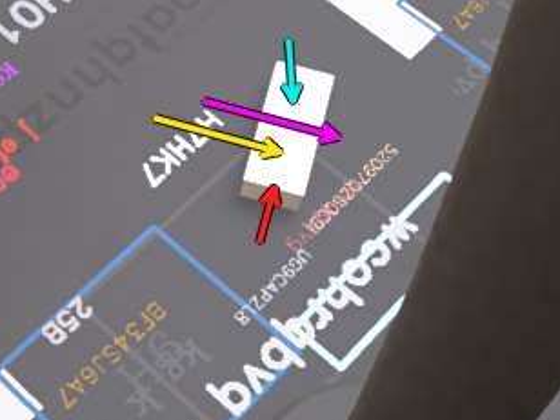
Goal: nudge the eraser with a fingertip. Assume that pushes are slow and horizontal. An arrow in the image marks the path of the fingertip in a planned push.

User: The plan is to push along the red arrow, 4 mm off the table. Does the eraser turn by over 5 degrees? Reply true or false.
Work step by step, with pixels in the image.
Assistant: The push goes from (259, 241) to (274, 188).
In the image, it goes mostly up.
The center of mass is at (287, 134).
The push's line passes through the center of mass.
Pushing up, through the center of mass, slides it with almost no turn.
Answer: false
